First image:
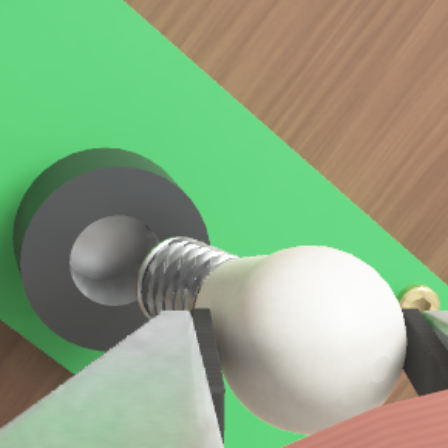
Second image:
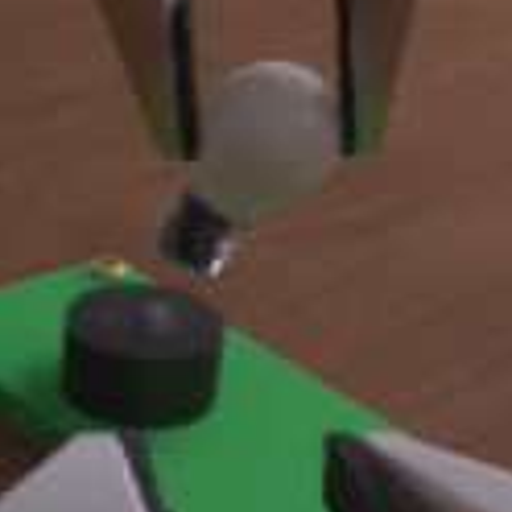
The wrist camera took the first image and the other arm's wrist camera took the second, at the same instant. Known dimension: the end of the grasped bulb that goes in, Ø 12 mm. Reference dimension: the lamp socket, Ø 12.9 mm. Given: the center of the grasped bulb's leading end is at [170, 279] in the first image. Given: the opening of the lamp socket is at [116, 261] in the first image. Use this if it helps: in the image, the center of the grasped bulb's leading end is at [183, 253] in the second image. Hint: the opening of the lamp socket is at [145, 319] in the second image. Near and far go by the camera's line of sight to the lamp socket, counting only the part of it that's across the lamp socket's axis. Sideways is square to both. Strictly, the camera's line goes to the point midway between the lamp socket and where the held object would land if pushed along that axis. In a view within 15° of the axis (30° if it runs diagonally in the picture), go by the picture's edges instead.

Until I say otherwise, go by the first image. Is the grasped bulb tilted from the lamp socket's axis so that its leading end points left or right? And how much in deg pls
Left, 22.6 degrees
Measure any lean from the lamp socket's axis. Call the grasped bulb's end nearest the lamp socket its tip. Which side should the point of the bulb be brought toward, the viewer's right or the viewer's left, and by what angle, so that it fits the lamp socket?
The viewer's right, 22.6°
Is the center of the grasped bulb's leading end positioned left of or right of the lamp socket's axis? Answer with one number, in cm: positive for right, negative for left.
0.48
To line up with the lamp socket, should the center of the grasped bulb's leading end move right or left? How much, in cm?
Left, 0.48 cm
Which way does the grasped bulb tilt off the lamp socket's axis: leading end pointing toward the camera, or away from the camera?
Toward
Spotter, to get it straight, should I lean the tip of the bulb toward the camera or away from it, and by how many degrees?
Away from the camera, 15.7°
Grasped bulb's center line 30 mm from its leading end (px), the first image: [341, 352]
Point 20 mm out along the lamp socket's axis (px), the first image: [142, 307]
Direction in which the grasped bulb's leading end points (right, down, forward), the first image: [-0.60, -0.24, 0.76]
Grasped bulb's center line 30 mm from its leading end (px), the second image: [289, 108]
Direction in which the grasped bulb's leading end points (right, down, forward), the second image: [-0.47, 0.70, 0.53]
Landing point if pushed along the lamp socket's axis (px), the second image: [176, 321]
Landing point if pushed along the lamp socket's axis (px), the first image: [152, 252]
